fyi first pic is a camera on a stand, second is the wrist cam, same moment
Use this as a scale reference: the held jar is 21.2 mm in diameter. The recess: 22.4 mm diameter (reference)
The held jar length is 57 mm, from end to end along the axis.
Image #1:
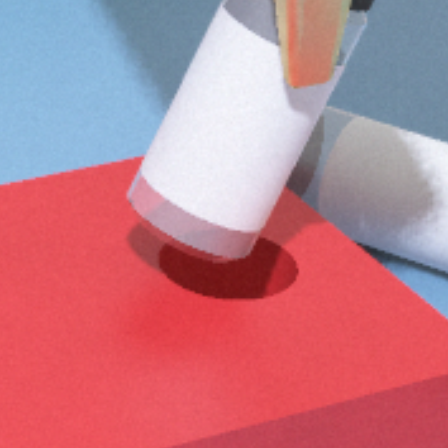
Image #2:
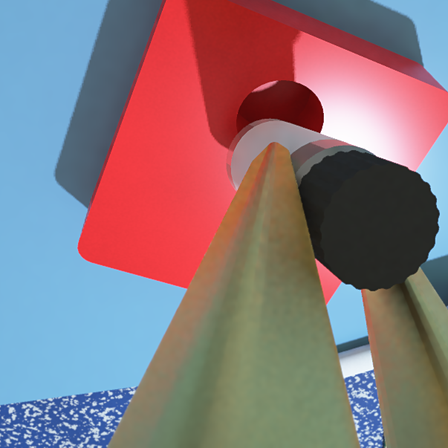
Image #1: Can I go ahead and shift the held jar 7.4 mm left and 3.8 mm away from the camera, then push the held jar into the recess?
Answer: No. That move goes the wrong way. Swing the held jar's back end 19.7° left and 9.8° towards the camera, pivoting on its leading end. Move the held jar 7.4 mm right and 3.8 mm away from the camera. Then guide it straight in.
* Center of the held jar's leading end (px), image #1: (183, 232)
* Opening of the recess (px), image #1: (228, 264)
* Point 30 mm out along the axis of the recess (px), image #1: (246, 94)
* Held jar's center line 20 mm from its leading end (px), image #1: (239, 122)
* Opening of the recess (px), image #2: (280, 121)
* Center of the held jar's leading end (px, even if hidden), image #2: (265, 160)
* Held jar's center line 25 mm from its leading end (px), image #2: (302, 182)
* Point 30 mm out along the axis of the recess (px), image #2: (299, 185)
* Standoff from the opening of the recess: 6.9 mm
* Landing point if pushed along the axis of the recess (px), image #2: (262, 147)
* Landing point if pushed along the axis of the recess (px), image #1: (180, 271)
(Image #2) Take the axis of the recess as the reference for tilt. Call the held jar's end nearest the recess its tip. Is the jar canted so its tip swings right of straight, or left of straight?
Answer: Left
